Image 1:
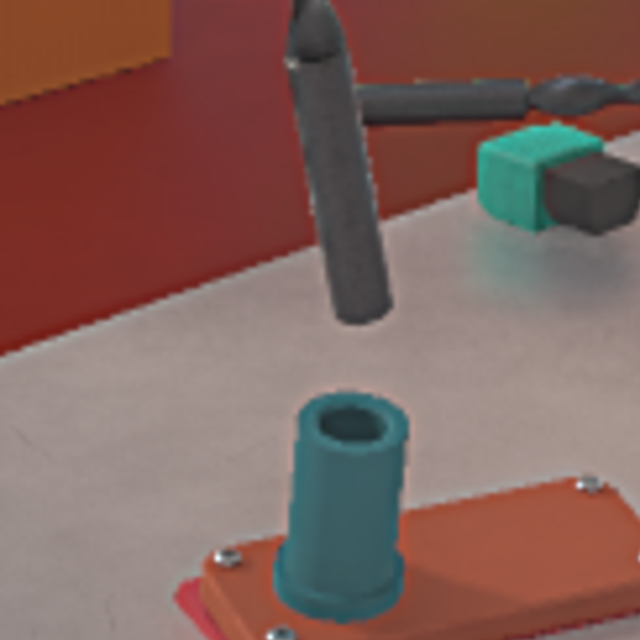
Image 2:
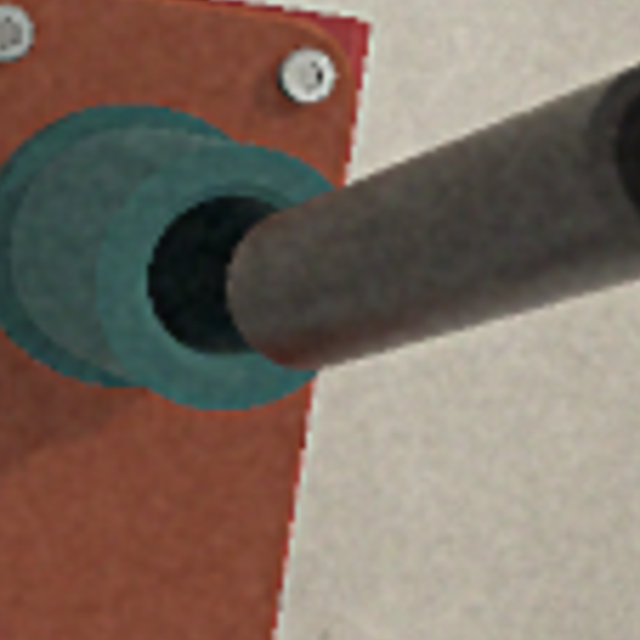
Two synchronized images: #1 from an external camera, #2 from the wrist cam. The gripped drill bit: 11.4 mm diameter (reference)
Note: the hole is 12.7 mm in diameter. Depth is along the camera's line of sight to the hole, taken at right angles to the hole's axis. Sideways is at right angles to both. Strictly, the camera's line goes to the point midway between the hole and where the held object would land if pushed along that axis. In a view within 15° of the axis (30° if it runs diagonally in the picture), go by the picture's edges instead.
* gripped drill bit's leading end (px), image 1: [364, 312]
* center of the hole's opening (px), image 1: [353, 421]
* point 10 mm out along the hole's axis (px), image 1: [357, 375]
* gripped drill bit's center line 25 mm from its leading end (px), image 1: [342, 196]
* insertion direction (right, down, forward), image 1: [-0.13, 0.90, 0.42]
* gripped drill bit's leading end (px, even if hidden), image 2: [302, 290]
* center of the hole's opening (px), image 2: [234, 277]
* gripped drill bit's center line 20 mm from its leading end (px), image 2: [420, 249]
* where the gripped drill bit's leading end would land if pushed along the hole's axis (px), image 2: [206, 260]
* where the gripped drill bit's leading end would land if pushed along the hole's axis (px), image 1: [353, 429]
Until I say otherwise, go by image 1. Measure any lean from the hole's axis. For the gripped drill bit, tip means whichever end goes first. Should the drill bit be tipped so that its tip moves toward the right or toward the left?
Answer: Its tip should move toward the left.
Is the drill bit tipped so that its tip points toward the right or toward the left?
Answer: Its tip points toward the right.
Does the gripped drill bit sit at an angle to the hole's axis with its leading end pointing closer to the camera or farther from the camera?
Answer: farther
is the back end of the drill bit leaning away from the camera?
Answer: no
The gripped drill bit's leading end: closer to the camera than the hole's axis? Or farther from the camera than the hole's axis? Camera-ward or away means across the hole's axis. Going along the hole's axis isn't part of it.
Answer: closer
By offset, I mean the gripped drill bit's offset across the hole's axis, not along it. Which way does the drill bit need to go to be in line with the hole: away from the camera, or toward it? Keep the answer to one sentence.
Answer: It needs to go away from the camera.
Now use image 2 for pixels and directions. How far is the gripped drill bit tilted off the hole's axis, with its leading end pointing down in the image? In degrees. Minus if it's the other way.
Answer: 13
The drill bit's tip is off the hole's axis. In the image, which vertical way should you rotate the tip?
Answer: Up
